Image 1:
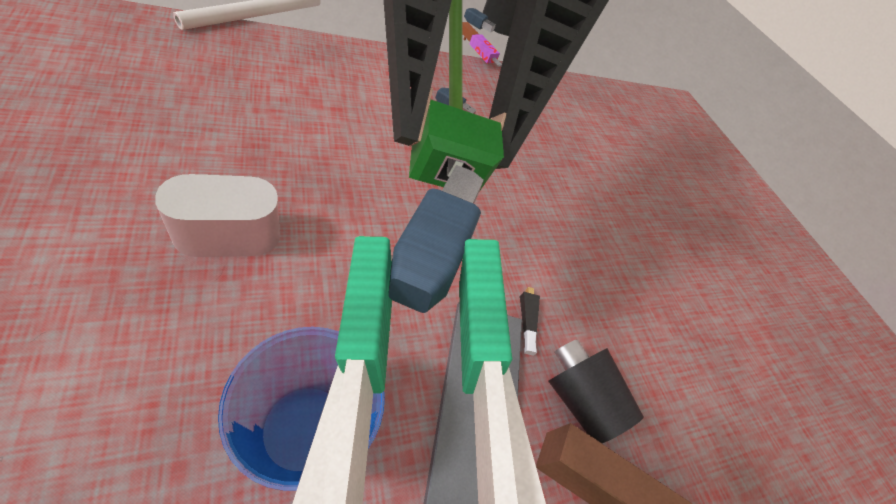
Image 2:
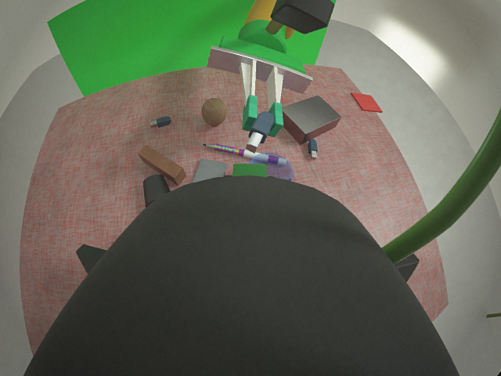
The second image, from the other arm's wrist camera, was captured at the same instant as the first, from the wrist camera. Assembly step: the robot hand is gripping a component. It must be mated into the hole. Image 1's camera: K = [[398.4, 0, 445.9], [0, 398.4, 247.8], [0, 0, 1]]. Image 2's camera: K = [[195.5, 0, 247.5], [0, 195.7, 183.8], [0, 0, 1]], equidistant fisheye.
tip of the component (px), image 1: [466, 182]
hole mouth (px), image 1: [455, 171]
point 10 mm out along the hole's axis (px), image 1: [455, 200]
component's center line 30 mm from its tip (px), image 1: [420, 274]
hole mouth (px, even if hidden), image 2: [250, 168]
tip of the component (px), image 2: [251, 148]
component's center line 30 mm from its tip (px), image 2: [265, 120]
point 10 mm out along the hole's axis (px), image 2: [250, 156]
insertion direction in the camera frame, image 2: [-0.03, 0.87, -0.49]
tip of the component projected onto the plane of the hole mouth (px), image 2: [250, 161]
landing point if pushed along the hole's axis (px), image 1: [466, 150]
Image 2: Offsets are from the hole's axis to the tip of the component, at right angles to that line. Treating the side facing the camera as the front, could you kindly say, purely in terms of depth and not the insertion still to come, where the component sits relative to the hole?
In front of it
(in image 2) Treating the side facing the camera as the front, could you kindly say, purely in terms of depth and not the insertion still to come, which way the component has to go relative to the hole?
Toward the back
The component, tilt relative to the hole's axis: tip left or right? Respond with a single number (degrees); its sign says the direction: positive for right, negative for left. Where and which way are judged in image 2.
-21
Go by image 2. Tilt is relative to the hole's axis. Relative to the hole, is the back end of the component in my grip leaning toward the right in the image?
Yes
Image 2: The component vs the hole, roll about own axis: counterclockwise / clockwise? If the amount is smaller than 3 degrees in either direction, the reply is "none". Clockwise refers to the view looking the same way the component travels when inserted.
counterclockwise
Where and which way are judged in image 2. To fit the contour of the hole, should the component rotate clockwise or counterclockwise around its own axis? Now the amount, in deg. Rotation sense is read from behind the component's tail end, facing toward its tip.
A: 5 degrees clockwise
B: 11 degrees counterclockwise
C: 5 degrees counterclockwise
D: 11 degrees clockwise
D
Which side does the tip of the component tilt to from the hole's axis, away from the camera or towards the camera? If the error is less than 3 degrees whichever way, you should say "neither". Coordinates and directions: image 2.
neither
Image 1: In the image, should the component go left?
Yes
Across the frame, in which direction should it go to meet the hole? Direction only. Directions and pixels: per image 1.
left
